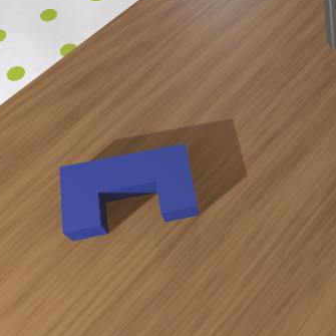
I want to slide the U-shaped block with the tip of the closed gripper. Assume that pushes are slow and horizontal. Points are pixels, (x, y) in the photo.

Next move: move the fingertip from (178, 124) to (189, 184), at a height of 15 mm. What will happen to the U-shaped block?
It slides, and turns clockwise by about 30° (seen from above).
